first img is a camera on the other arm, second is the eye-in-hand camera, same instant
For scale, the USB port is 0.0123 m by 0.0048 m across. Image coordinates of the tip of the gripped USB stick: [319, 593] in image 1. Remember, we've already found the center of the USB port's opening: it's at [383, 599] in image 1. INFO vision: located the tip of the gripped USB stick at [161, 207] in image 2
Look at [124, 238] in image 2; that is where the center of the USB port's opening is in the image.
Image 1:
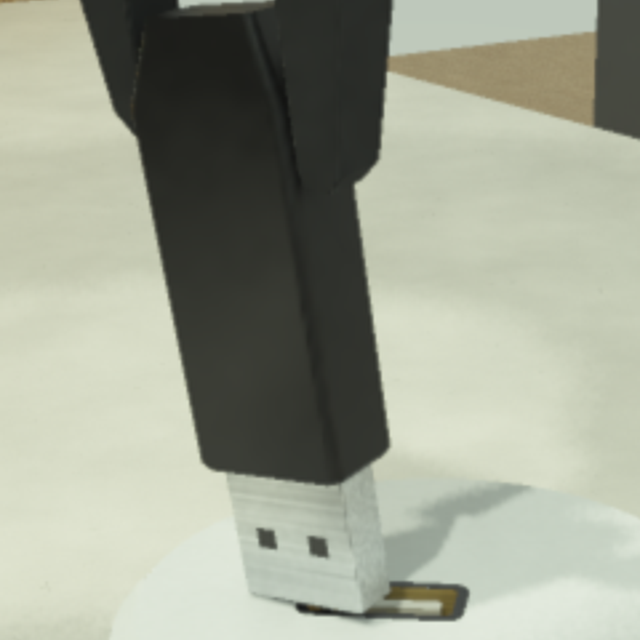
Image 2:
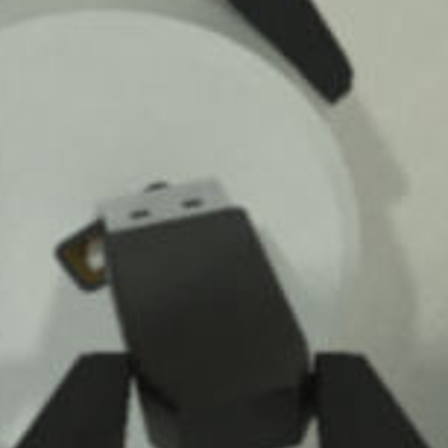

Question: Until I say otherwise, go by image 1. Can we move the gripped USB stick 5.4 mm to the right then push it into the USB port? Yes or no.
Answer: No. Swing the gripped USB stick's back end 6 deg to the right, pivoting on its tip. Roll it 25 deg anticlockwise, as seen from its back end. Then make that move, and push it straight in.

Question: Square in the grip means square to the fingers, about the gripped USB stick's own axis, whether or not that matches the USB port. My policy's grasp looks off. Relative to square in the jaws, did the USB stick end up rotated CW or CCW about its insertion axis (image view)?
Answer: CCW

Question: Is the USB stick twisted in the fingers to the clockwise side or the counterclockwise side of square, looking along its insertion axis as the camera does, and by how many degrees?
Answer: the counterclockwise side, 9 degrees
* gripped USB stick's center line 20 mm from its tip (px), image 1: [280, 365]
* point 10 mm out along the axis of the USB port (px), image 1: [379, 490]
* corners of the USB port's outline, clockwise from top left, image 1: [317, 583], [458, 590], [451, 616], [306, 609]
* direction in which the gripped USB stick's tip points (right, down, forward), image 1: [0.12, 0.87, 0.48]
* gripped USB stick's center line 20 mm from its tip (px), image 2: [191, 290]
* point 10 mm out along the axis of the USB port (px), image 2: [126, 283]
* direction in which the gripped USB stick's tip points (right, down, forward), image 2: [-0.17, -0.45, 0.87]
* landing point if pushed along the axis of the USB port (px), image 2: [161, 204]
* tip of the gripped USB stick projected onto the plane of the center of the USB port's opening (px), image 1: [319, 602]
